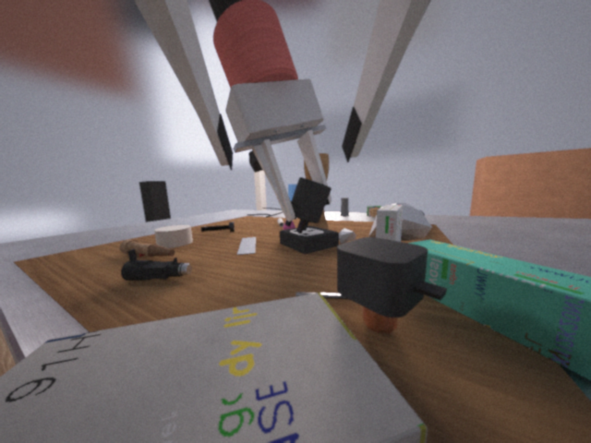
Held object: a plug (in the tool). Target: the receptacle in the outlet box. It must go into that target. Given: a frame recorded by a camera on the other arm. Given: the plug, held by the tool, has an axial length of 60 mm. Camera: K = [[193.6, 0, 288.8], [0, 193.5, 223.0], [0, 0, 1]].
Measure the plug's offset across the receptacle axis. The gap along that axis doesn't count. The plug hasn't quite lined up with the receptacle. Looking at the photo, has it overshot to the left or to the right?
It has overshot to the left.
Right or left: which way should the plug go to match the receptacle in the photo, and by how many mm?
Right, 10 mm
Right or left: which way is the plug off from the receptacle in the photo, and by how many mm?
Left, 10 mm
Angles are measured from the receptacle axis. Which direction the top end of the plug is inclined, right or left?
It is inclined to the right.
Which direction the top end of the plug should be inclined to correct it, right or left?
It should be inclined to the left.
